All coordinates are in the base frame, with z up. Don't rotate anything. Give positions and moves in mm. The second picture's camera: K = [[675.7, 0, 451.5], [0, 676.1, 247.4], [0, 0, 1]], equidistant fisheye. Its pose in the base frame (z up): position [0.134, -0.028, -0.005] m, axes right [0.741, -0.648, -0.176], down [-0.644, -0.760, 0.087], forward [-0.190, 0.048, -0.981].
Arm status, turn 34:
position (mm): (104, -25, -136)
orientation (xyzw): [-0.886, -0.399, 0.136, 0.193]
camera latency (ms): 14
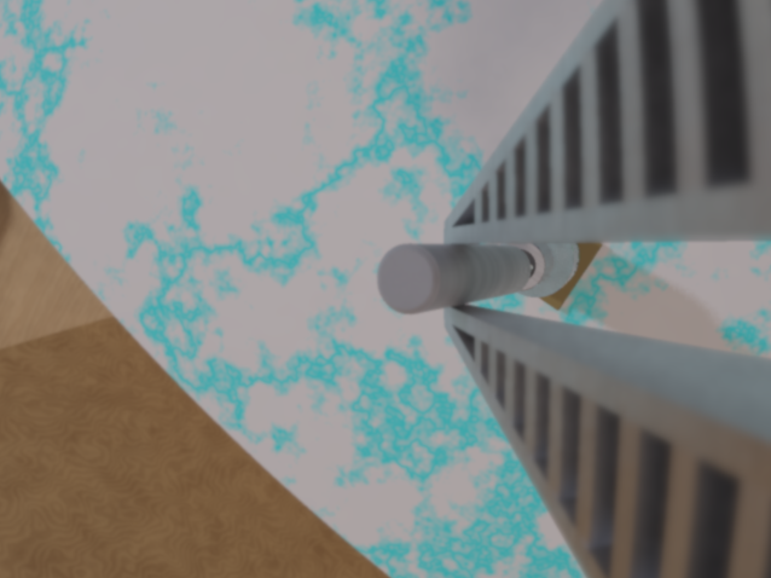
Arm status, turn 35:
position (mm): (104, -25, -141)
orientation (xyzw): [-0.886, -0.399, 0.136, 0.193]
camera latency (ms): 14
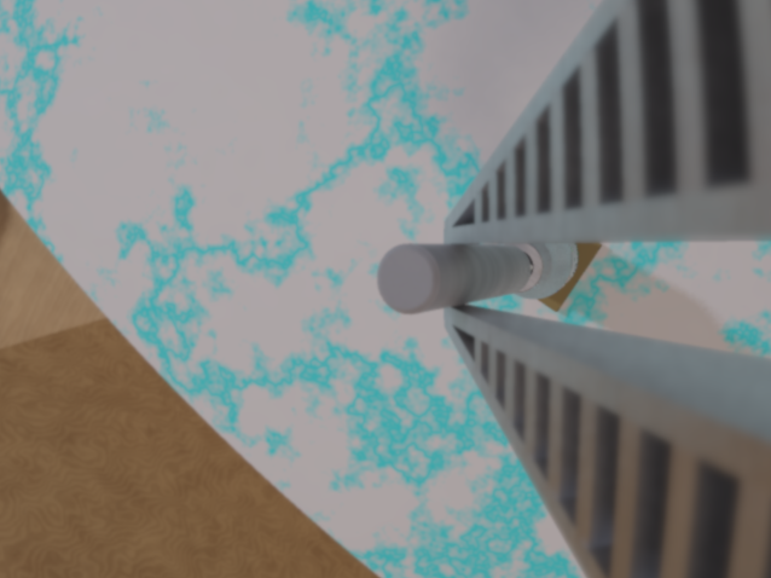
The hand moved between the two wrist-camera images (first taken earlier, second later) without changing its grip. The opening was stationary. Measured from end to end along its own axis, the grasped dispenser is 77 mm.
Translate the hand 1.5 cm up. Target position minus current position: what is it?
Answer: (0, 0, 15)
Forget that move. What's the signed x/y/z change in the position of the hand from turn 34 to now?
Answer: (0, 0, -5)
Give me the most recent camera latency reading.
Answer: 14 ms
